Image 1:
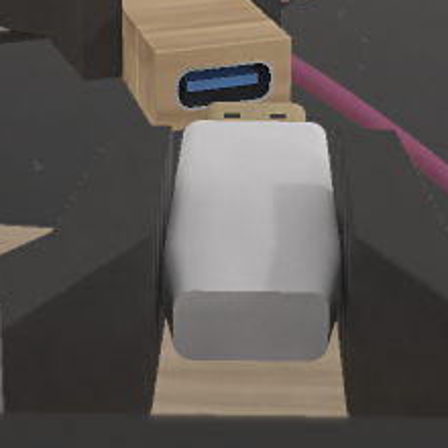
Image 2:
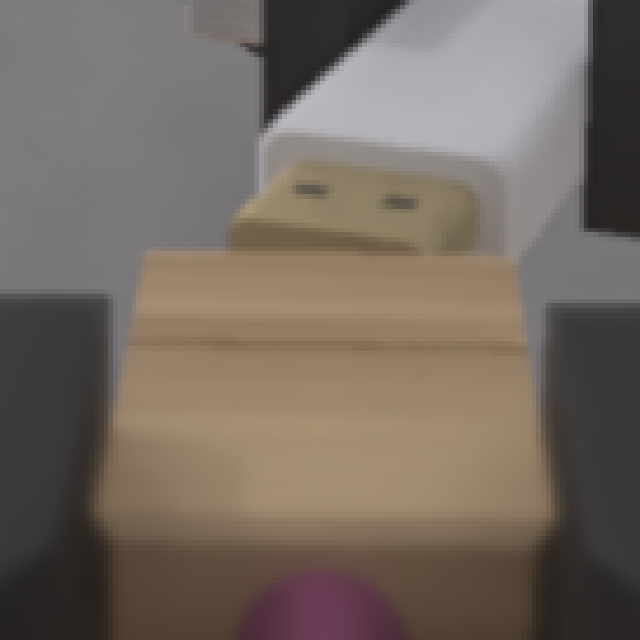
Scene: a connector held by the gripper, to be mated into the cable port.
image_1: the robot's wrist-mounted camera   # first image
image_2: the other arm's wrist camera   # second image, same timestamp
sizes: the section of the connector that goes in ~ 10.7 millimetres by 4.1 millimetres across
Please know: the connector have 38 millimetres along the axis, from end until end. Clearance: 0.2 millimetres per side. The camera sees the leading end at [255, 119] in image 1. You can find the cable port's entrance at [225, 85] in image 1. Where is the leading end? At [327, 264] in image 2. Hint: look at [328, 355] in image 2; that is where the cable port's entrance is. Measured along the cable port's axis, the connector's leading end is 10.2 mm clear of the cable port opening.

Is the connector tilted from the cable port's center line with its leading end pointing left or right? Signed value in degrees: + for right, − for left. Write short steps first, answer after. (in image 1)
Leading end at [255, 119]
30 mm back along its center line: [252, 269]
If it were straight, that would be at [374, 262]
The difference has a component of 117.0 px left
At about 11.56 px/mm, that's 117.0 / 11.56 = 10.1 mm
Its tail end leans asin(10.1 / 30) = 20° that way, so its leading end points right
Answer: 20
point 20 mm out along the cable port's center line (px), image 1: [286, 158]
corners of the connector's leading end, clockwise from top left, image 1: [205, 100], [305, 102], [304, 138], [204, 136]
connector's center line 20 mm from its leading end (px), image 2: [452, 128]
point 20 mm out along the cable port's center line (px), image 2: [331, 190]
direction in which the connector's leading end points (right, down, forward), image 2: [-0.32, 0.24, -0.92]
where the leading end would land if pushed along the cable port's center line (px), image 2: [325, 354]
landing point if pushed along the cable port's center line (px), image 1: [225, 84]

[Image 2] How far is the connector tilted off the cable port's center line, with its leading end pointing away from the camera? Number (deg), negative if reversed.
1
